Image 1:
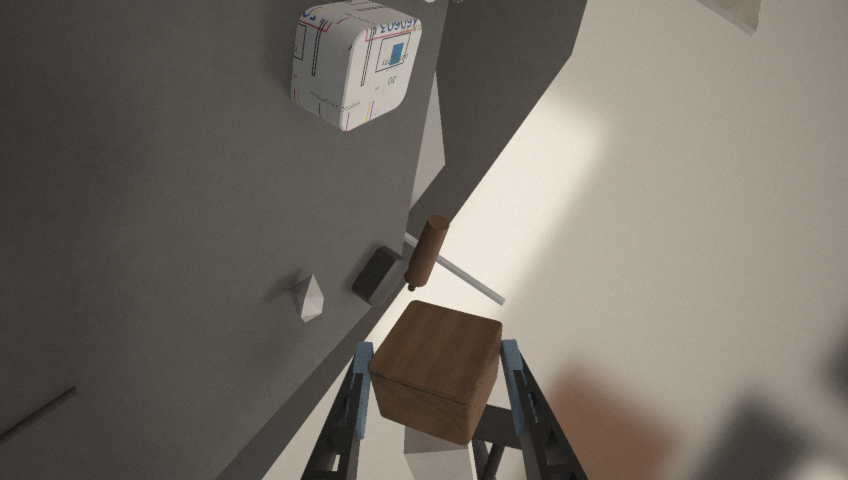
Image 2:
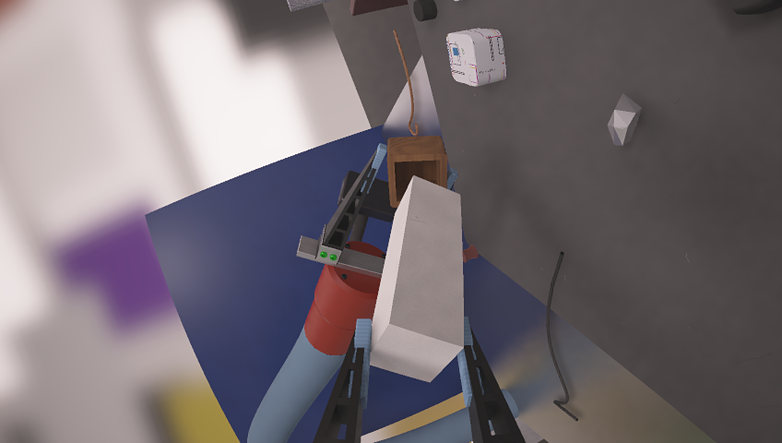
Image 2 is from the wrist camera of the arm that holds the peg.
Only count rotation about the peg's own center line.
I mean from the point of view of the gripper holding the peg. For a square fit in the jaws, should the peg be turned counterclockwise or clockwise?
counterclockwise
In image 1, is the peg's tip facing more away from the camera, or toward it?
toward
